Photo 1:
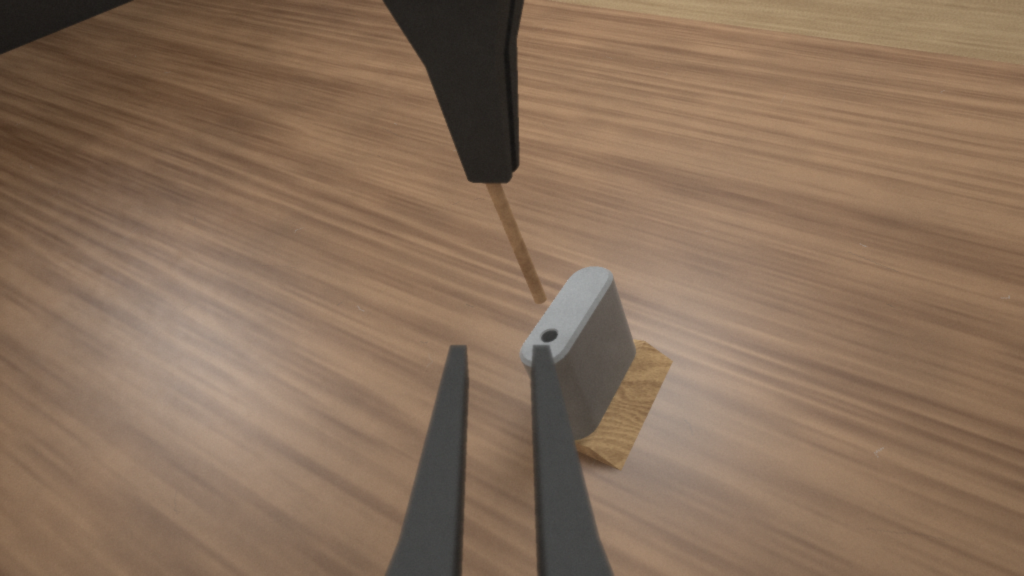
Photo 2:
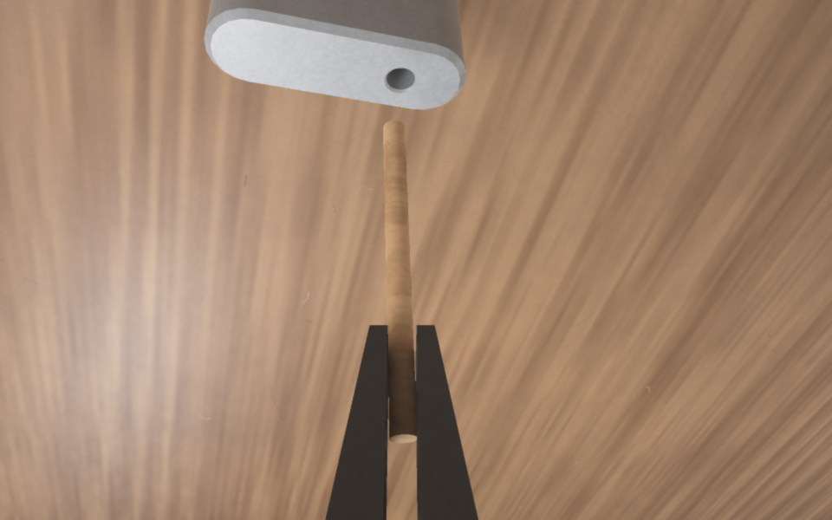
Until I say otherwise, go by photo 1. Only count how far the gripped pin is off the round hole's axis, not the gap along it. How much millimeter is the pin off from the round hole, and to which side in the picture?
2.0 mm to the right
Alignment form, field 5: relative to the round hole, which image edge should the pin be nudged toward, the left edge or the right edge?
Left edge
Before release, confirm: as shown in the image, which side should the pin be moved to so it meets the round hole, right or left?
Left
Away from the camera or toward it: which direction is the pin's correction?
Toward the camera.
